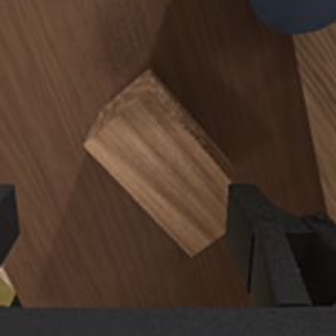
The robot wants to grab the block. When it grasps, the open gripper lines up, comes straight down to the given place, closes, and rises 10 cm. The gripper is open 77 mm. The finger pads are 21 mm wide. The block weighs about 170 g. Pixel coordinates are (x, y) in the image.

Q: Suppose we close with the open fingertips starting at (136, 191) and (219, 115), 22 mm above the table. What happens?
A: It's held firmly, and lifts cleanly.
